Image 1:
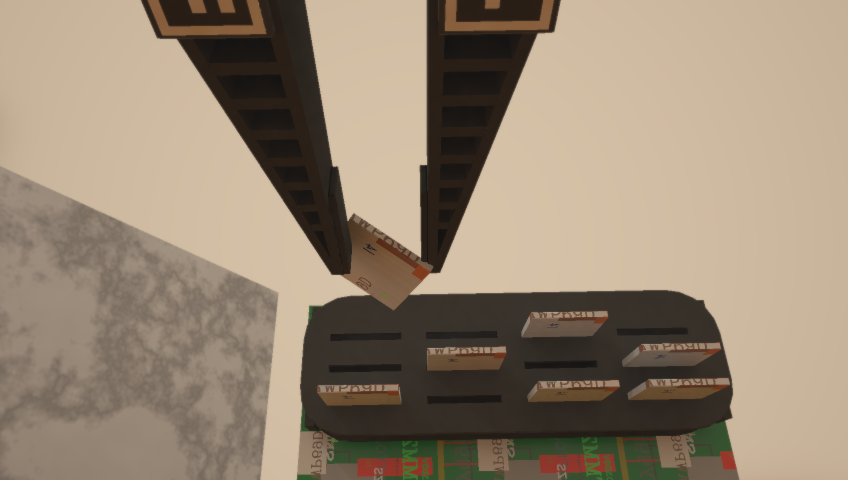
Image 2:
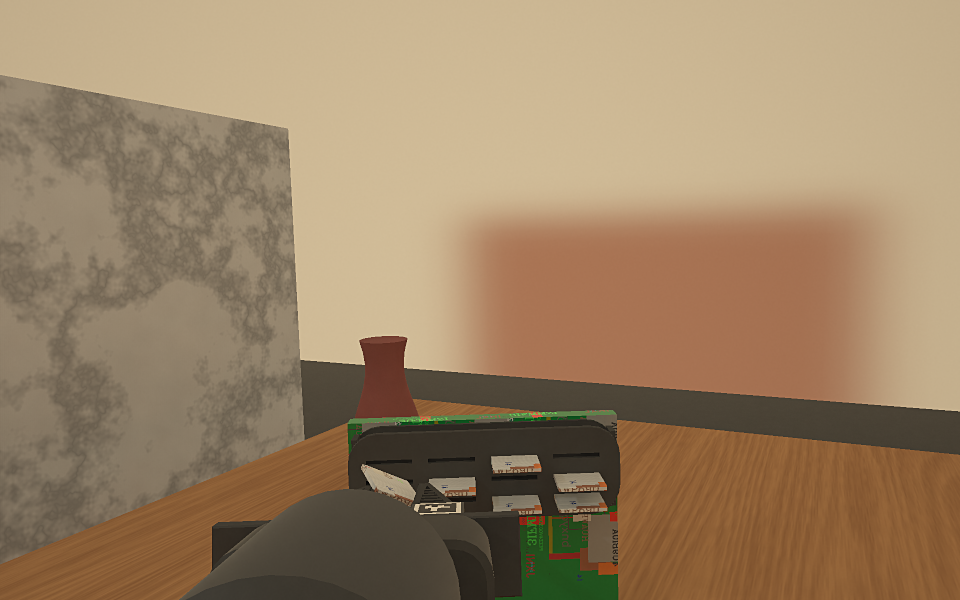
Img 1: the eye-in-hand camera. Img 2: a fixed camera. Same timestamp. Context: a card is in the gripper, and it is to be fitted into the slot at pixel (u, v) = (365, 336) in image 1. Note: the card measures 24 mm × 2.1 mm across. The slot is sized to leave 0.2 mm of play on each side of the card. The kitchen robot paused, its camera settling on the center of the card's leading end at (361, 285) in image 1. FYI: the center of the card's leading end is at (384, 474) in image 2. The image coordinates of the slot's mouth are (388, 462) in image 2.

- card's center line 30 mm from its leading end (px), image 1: (390, 245)
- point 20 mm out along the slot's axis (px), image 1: (359, 317)
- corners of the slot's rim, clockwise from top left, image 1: (330, 333), (401, 332), (401, 339), (329, 340)
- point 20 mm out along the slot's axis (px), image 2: (384, 476)
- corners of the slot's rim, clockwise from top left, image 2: (365, 461), (412, 459), (412, 463), (365, 465)
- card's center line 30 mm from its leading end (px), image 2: (400, 498)
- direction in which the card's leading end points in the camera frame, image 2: [-0.36, -0.11, 0.93]
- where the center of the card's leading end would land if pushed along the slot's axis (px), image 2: (391, 452)
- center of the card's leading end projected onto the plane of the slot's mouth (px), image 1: (370, 321)
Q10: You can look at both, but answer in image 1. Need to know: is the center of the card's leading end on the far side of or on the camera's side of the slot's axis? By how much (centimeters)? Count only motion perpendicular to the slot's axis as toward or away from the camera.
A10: far side, 0.48 cm
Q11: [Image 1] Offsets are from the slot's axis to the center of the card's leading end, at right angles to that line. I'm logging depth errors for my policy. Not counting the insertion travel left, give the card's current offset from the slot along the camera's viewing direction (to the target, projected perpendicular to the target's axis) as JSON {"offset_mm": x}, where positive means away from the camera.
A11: {"offset_mm": 4.8}
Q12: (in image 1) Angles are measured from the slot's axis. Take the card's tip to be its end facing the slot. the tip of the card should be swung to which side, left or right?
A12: right
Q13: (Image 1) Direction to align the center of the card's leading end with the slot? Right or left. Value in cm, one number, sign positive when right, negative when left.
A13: -0.31
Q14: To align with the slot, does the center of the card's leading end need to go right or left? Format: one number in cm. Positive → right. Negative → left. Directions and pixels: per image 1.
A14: -0.31
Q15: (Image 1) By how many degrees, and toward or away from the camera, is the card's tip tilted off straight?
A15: 7 degrees, away from the camera.
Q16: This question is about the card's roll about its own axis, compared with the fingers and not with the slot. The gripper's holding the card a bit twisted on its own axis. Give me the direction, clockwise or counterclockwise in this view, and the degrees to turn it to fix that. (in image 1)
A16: Counterclockwise, 30°
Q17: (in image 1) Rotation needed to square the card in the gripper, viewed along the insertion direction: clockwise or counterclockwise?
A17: Counterclockwise
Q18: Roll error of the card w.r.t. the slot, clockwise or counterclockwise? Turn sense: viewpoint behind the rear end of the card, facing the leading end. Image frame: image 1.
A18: clockwise
